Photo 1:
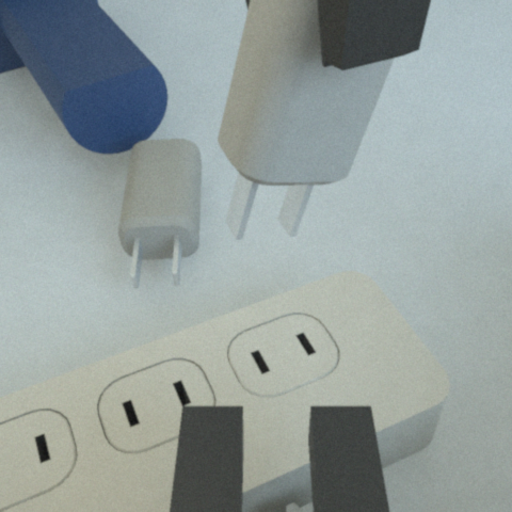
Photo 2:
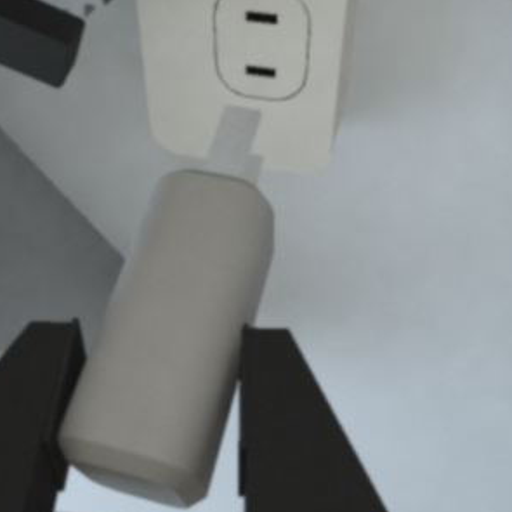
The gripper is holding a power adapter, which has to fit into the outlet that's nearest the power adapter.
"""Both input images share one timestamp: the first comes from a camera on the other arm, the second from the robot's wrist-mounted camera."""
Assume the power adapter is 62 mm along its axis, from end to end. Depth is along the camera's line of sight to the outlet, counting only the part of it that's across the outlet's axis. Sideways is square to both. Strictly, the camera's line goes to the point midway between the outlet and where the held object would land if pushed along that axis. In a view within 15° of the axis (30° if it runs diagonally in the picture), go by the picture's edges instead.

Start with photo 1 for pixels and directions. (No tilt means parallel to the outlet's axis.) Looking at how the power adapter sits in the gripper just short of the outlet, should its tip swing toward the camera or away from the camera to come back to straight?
Its tip should swing 8° away from the camera.
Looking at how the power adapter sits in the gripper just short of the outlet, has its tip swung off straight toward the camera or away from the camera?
Its tip has swung 8° toward the camera.
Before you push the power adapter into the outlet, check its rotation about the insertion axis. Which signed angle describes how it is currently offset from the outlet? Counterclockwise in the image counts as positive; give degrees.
-2°
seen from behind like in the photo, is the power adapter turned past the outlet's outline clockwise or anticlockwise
clockwise
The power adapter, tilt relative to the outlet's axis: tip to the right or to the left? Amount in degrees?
16° left
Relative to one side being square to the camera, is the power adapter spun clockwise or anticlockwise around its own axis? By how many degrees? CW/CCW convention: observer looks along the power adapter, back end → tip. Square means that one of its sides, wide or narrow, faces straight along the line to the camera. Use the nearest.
33° anticlockwise
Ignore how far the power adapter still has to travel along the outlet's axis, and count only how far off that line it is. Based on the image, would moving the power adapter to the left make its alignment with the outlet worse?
Yes
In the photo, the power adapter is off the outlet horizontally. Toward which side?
The left side
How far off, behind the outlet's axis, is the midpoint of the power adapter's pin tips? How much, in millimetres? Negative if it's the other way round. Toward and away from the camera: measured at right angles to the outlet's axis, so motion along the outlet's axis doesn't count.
5.5
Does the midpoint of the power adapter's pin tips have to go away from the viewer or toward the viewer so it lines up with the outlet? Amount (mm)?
5.5 mm toward
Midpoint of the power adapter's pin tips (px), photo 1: x=260, y=230
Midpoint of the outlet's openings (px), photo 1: x=283, y=352
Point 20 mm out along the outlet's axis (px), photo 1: x=282, y=301
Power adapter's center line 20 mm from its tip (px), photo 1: x=285, y=149
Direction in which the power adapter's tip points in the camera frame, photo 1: [-0.25, 0.76, 0.61]
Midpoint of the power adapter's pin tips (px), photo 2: x=245, y=132
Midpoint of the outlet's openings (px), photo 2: x=260, y=45
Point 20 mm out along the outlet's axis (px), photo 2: x=235, y=89
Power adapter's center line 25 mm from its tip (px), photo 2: x=206, y=251
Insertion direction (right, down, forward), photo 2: [0.28, -0.65, 0.70]
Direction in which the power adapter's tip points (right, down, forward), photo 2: [0.26, -0.85, 0.46]
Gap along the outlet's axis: 37.3 mm
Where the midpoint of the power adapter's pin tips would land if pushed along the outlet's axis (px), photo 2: x=291, y=40
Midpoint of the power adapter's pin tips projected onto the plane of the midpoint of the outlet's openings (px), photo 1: x=264, y=335
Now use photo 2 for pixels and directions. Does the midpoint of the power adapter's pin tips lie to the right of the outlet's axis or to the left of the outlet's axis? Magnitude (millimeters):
5.5 mm right
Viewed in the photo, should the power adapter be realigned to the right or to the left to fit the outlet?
Left
